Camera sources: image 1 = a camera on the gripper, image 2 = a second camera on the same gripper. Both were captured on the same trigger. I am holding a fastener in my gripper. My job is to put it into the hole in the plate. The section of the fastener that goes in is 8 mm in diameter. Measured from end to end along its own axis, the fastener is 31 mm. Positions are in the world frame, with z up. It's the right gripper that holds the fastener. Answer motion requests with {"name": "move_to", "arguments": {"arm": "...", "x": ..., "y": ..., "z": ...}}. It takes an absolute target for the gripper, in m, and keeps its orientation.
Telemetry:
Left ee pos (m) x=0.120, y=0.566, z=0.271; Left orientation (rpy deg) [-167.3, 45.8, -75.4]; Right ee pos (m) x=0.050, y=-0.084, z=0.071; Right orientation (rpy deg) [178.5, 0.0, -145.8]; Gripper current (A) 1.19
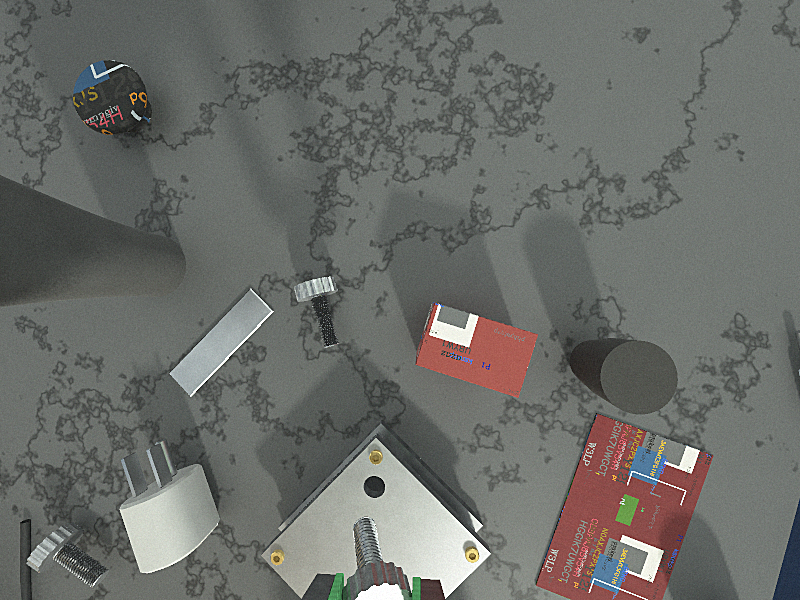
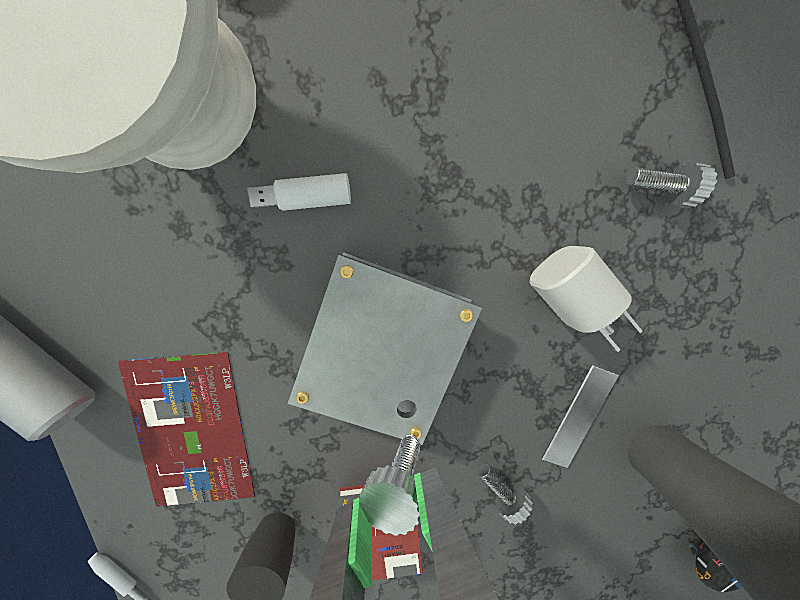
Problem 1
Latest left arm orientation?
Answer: [-167.3, 45.8, -75.4]
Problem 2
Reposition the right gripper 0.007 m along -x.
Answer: {"name": "move_to", "arguments": {"arm": "right", "x": 0.043, "y": -0.084, "z": 0.071}}
